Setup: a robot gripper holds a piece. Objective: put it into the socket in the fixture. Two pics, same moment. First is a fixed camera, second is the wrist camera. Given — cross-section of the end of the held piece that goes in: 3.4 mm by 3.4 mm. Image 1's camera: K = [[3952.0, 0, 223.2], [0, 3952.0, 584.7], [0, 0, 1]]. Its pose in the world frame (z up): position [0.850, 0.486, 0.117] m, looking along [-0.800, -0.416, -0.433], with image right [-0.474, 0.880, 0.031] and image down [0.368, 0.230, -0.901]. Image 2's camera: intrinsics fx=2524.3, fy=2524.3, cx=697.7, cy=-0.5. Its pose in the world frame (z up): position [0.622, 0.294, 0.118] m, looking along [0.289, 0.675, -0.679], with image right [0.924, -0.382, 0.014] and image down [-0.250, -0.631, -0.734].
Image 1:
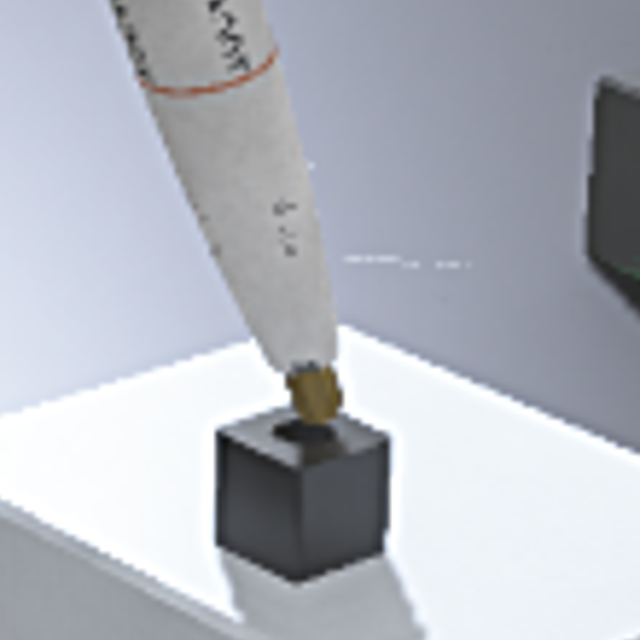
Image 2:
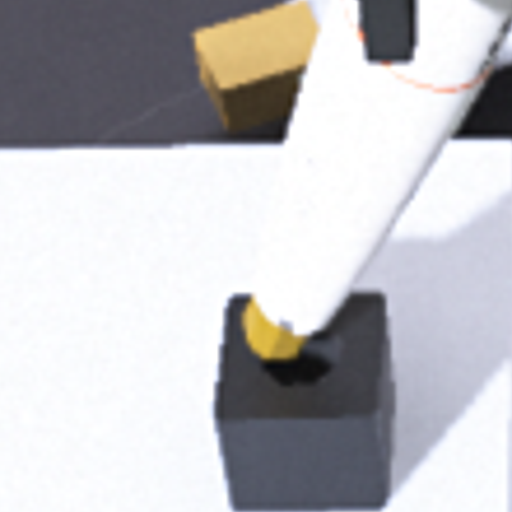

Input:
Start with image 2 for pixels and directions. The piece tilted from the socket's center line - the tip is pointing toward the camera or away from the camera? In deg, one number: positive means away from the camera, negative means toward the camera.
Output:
8.4
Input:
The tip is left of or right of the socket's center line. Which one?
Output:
Left
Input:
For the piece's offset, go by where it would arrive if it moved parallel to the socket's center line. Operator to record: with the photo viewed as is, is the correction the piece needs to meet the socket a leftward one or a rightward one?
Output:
Rightward
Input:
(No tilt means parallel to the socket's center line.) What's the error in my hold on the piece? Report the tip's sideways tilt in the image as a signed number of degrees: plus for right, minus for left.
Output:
-19.1°
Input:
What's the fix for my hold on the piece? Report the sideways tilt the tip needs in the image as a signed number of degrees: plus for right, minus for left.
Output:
19.1°
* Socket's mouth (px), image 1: (304, 432)
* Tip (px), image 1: (322, 413)
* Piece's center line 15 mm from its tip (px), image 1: (260, 225)
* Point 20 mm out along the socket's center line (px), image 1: (317, 143)
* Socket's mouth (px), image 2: (300, 353)
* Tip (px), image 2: (271, 339)
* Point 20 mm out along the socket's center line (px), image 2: (261, 86)
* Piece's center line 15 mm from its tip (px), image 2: (348, 170)
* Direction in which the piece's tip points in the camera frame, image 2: [-0.36, 0.64, 0.67]
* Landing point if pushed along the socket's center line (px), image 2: (273, 352)
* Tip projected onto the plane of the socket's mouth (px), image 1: (322, 428)
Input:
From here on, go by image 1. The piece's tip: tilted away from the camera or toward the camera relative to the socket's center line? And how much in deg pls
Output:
Away, 11.4°
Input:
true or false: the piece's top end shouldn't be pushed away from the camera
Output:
false
